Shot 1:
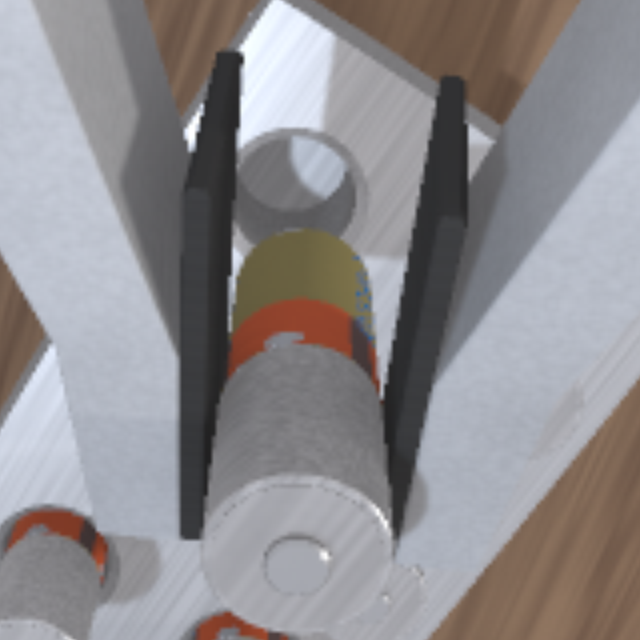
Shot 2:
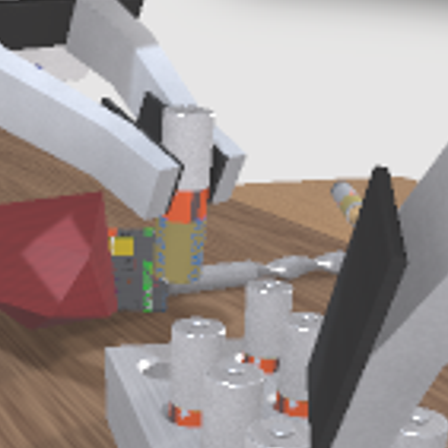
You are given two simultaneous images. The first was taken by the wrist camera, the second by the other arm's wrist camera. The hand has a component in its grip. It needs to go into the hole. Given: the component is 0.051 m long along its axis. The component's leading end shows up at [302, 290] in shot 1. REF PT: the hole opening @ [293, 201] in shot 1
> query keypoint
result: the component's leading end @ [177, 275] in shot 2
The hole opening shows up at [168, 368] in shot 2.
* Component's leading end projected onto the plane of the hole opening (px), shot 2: [174, 368]

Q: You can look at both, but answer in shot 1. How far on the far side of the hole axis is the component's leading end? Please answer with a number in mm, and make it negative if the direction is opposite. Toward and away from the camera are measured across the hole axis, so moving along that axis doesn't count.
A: 1.6

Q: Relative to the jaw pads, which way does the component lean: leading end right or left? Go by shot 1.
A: Left

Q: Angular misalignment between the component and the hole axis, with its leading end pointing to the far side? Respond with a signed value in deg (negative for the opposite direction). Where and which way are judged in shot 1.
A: -4
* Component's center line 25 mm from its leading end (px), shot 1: [300, 400]

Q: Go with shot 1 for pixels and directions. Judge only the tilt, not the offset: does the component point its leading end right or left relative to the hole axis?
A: Right

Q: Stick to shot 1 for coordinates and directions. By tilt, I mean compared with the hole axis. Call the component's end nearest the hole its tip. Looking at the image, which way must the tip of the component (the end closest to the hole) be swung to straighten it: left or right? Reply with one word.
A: left
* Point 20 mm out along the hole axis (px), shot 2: [170, 307]
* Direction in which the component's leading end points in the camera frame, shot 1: [-0.06, -0.52, 0.85]
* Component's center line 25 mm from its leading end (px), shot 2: [182, 195]
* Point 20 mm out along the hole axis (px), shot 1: [294, 247]
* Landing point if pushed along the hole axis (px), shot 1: [299, 213]

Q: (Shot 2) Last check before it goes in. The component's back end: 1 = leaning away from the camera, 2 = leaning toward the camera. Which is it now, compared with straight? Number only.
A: 2

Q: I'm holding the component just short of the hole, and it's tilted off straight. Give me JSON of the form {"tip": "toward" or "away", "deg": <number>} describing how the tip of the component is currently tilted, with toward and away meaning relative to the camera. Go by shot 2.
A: {"tip": "away", "deg": 4}

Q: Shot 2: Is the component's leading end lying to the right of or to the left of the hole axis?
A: Right

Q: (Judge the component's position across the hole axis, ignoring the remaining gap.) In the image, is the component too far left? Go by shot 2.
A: No
